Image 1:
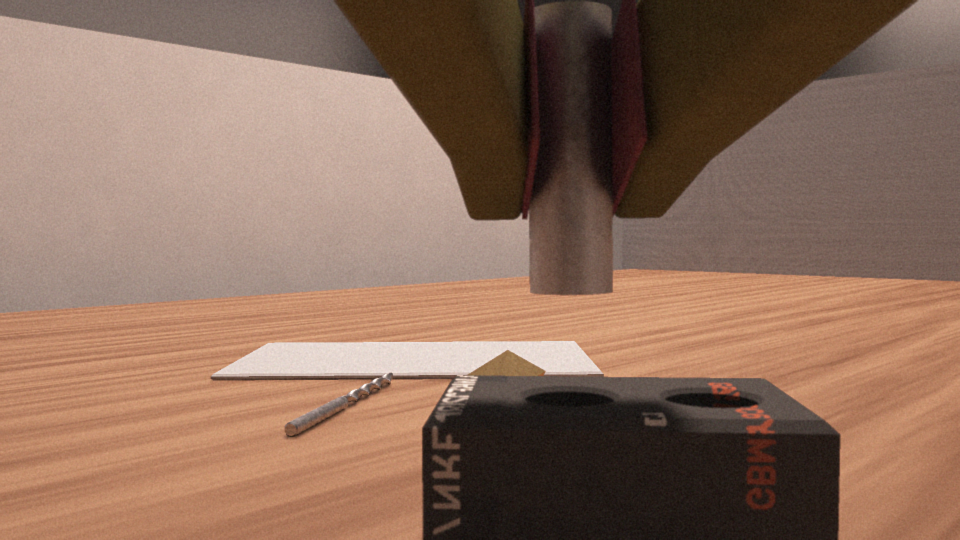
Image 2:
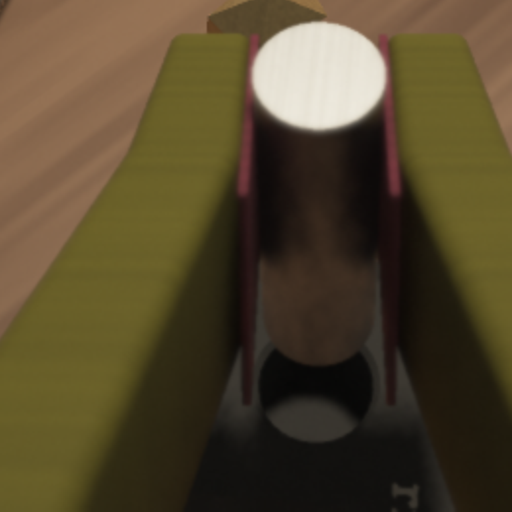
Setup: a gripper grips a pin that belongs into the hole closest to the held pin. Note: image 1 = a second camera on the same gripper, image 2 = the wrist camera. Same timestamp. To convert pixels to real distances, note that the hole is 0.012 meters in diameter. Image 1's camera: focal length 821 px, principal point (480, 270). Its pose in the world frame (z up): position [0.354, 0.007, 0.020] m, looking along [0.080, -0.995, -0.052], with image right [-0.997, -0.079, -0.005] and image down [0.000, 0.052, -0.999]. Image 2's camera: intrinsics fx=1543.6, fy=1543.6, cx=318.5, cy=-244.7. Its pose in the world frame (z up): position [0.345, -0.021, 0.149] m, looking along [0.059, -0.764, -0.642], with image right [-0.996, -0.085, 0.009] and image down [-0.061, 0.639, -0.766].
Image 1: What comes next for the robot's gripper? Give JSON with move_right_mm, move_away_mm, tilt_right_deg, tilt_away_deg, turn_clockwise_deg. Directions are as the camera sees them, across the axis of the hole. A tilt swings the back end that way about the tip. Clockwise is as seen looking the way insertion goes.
{"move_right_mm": -0.2, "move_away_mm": 0.2, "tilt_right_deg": 1, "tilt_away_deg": 0, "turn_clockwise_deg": 0}
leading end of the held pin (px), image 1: (571, 292)
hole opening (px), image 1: (569, 395)
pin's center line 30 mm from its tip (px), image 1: (569, 63)
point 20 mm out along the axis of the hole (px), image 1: (569, 245)
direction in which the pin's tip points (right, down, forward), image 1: [0.01, 1.00, 0.05]
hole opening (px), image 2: (315, 382)
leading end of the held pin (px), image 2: (319, 312)
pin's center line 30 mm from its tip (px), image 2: (319, 122)
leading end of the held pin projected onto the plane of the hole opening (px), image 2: (317, 384)
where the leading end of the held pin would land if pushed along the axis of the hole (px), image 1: (571, 395)

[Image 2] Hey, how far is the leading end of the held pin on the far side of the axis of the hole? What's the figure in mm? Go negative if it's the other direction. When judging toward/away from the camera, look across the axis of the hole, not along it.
-0.3

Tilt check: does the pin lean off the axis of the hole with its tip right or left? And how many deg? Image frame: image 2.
right, 1°
